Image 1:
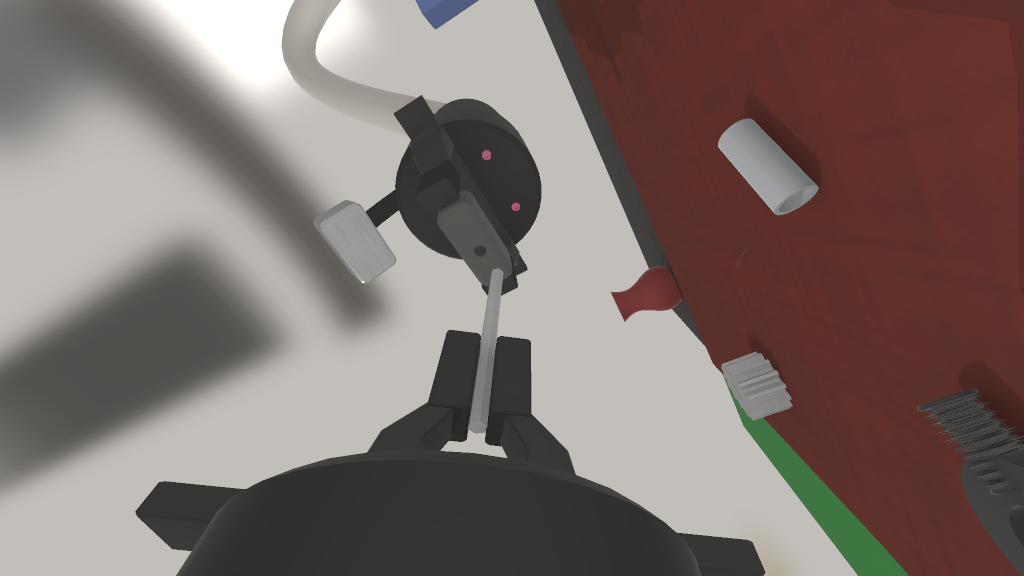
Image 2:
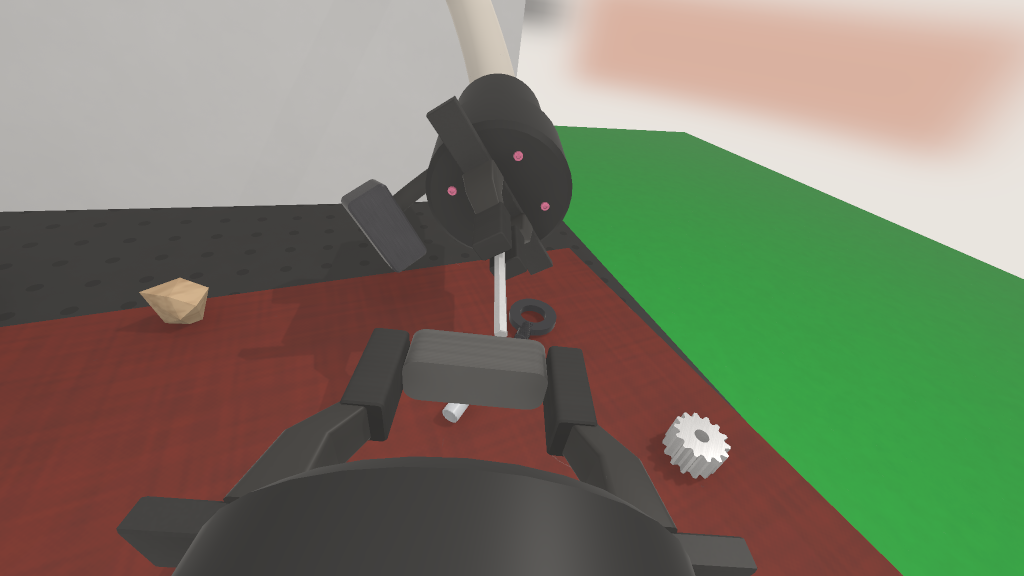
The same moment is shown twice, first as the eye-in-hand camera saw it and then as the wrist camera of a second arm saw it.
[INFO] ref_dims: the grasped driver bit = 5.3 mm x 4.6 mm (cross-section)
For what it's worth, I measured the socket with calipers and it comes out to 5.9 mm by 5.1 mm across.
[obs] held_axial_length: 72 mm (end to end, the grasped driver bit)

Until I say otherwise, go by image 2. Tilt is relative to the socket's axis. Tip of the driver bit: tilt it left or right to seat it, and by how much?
Left by 3°
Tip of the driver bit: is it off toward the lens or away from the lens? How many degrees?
Away from the lens, 8°
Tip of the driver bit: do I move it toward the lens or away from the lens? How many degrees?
Toward the lens, 8°
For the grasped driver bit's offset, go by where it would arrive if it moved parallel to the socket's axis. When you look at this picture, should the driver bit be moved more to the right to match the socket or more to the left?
left
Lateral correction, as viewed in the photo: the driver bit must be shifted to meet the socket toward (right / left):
Left
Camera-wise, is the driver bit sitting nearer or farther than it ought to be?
farther
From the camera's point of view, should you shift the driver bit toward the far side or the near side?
The near side
